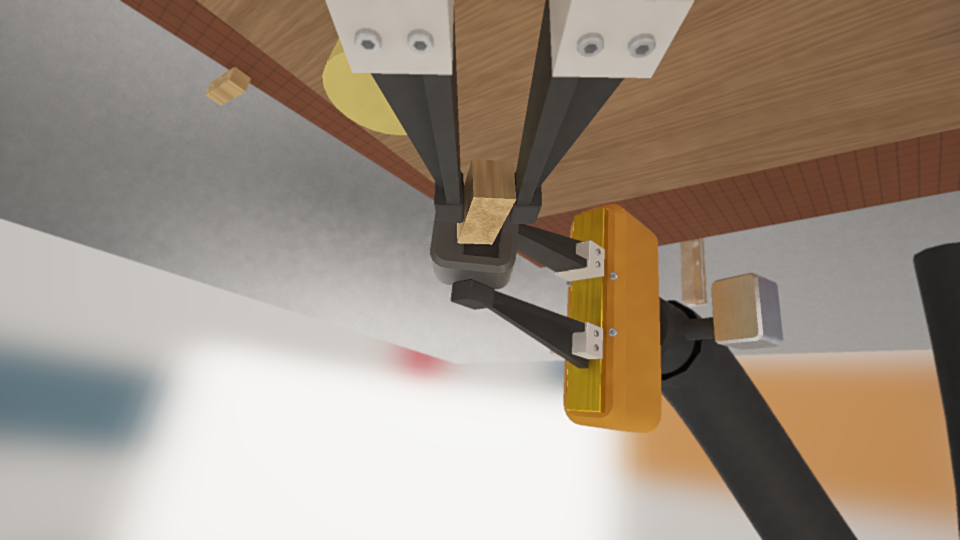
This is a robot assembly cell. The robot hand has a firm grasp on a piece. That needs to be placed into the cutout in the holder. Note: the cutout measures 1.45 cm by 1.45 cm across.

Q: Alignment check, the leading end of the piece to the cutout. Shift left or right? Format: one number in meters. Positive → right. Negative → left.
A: +0.0036

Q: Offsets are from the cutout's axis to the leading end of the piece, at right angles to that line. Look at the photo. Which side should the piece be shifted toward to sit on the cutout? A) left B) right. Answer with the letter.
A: B

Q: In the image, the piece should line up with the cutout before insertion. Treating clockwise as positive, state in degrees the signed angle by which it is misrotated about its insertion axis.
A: -8°

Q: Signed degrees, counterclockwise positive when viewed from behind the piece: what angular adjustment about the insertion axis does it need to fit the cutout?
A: -8

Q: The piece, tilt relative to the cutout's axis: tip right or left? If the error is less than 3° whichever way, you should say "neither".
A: left

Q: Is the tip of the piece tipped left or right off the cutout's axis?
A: left

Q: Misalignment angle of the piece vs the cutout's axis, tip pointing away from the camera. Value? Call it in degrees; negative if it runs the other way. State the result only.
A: -1

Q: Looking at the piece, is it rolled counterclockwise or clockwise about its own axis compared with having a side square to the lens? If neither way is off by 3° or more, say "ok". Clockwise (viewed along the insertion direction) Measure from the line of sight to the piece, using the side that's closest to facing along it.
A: counterclockwise

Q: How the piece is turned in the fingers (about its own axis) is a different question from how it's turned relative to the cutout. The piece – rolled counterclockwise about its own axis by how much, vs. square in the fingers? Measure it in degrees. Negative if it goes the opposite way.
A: +3
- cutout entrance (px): (482, 238)
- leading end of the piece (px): (474, 227)
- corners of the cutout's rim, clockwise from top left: (467, 220), (501, 224), (498, 256), (463, 252)
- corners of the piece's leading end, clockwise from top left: (456, 211), (490, 212), (492, 244), (457, 243)
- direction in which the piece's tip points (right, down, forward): [-0.18, 0.33, 0.93]
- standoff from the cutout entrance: 0.0092 m
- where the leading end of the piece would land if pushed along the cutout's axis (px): (473, 236)
